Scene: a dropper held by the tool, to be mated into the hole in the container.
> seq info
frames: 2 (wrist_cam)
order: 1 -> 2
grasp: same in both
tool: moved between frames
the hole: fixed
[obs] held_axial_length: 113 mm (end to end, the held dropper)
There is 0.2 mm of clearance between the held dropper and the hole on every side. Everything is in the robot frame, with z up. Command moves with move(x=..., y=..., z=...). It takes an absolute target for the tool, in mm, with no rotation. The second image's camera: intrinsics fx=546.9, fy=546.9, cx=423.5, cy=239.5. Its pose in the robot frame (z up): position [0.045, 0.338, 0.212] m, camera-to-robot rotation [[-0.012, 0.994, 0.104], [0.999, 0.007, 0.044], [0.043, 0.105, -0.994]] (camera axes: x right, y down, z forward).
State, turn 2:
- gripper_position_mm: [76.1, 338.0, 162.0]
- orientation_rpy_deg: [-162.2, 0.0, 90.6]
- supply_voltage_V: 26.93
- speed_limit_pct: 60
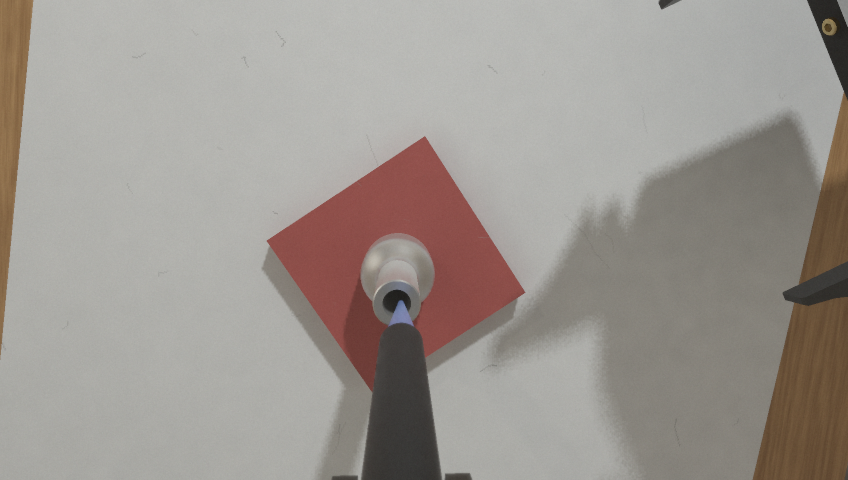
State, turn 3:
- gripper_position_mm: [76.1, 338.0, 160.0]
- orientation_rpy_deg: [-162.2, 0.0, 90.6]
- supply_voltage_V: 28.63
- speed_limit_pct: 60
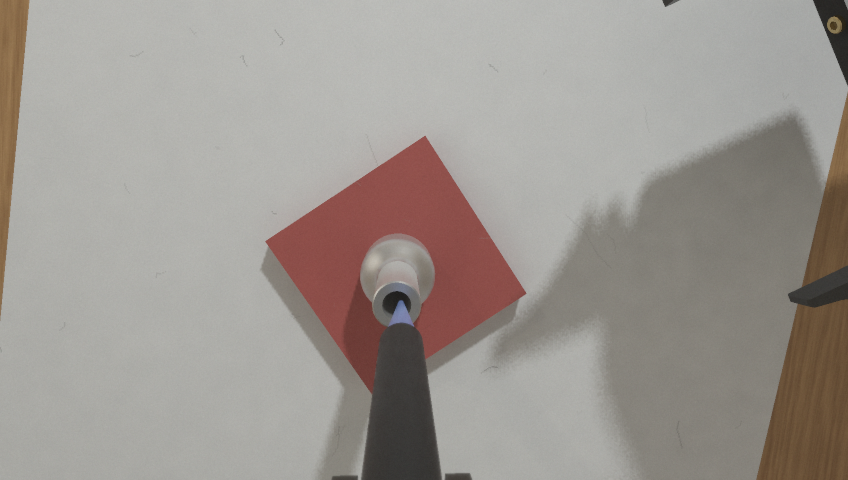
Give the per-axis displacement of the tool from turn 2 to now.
[0.0, 0.0, -2.0]
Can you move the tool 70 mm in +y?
move(x=76.1, y=408.0, z=160.0)
